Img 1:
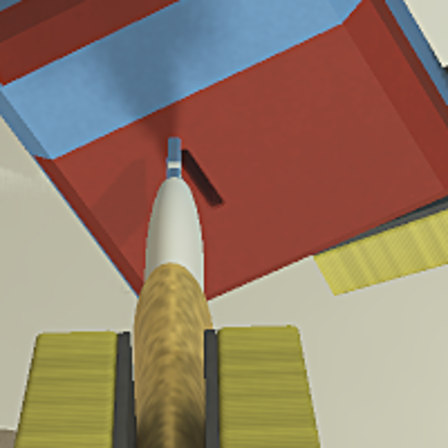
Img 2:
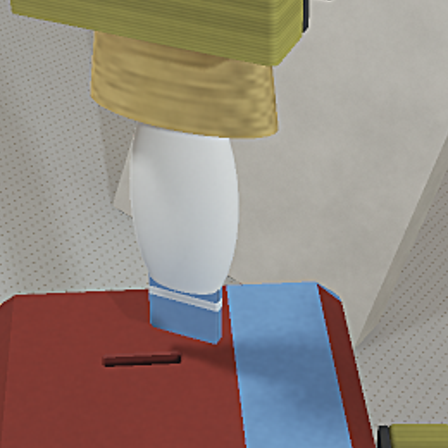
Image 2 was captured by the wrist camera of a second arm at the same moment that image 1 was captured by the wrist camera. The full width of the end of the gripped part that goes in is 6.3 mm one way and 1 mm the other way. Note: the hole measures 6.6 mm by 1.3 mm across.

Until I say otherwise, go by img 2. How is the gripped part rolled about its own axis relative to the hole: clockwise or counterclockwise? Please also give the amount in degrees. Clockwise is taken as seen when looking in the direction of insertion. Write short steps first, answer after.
Across its tip, its midline runs from (151, 322) to (220, 341)
Matched to the hole, that would run from (148, 333) to (223, 330)
So it's rolled about 28° clockwise
Answer: clockwise, 28 degrees

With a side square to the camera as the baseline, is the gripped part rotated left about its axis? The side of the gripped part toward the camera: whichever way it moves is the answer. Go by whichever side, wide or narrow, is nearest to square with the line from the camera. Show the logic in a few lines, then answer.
Across its tip, its midline runs from (151, 322) to (220, 341)
Square to the camera, that would run from (148, 332) to (223, 331)
So it's rolled about 25° left
Answer: yes

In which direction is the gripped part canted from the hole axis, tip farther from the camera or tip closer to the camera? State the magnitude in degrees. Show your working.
If it were straight, the gripped part would be seen about 51° from end-on
It's seen about 51° from end-on
Its back end leans 51 - 51 = 0°
Answer: 0 degrees
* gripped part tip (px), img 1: (175, 167)
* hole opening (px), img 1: (198, 179)
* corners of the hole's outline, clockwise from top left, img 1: (173, 155), (186, 149), (223, 203), (211, 209)
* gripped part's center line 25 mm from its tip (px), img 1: (173, 379)
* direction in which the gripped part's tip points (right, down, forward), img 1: [-0.02, -0.50, 0.87]
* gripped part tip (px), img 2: (185, 331)
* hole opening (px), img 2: (142, 358)
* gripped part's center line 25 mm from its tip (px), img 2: (181, 72)
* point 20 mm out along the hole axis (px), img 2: (135, 160)
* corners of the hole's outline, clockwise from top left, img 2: (103, 355), (180, 352), (181, 361), (103, 365)
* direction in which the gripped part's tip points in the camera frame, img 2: [0.00, 0.85, 0.52]
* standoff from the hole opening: 2.6 mm
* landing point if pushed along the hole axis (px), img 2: (186, 355)
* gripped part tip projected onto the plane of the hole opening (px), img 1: (175, 149)

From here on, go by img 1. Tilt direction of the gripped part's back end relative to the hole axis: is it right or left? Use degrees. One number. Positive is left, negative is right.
0
